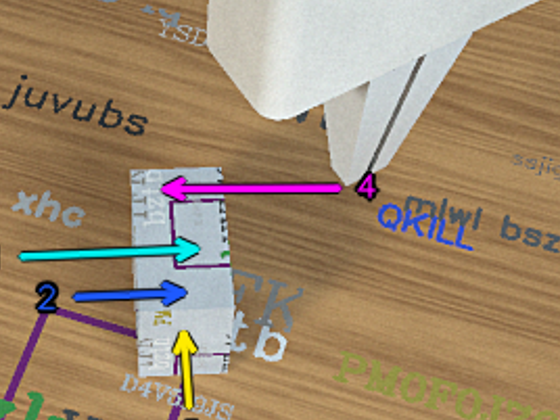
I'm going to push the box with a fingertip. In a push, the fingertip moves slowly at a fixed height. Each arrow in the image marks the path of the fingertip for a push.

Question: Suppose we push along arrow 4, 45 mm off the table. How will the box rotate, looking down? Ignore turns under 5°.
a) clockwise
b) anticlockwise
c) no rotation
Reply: b
